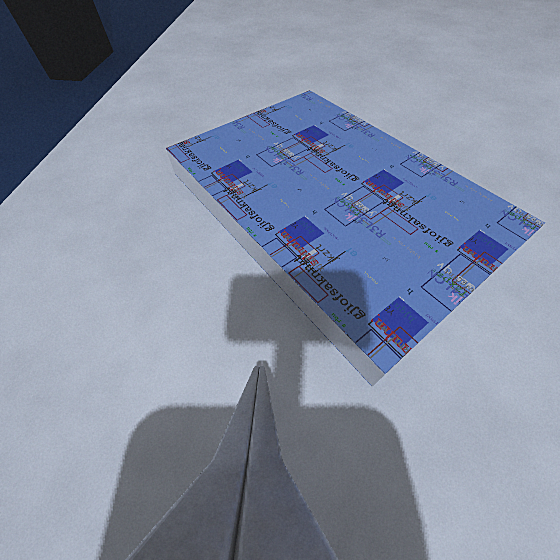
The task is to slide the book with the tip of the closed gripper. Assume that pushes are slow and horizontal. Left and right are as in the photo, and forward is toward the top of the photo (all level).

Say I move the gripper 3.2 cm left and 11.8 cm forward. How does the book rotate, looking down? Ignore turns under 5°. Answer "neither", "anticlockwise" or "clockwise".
clockwise
